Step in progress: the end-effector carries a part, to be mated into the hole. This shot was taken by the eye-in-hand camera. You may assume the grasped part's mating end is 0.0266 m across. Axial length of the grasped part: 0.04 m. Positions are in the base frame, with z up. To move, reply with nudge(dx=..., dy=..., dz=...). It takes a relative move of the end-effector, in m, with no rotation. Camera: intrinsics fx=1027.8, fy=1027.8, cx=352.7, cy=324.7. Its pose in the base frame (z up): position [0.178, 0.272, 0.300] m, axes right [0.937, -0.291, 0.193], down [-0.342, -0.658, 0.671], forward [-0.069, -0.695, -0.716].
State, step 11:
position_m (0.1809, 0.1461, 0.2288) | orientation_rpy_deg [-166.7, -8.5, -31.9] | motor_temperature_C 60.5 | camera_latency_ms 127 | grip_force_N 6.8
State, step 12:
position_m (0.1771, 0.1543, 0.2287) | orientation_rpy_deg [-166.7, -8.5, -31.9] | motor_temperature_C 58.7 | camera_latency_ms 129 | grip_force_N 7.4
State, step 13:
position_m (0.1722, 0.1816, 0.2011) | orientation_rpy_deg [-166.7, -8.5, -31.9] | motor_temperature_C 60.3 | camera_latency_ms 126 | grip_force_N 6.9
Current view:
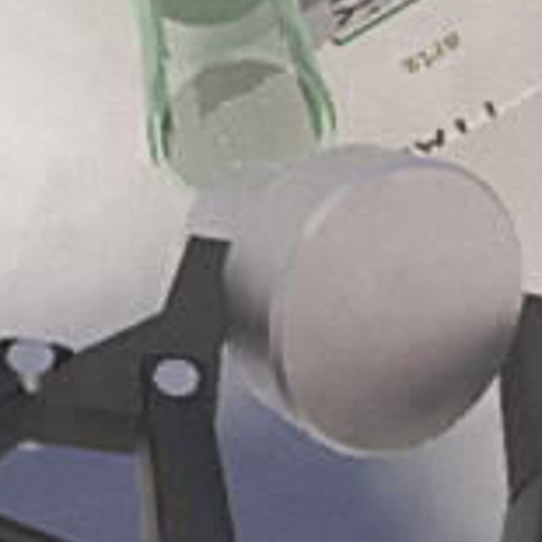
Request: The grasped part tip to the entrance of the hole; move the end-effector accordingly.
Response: nudge(dx=0.0022, dy=0.0032, dz=-0.0252)
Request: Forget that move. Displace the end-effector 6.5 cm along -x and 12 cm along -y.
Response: nudge(dx=-0.0650, dy=-0.1200, dz=0.0000)
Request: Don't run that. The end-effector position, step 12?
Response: (0.1771, 0.1543, 0.2287)
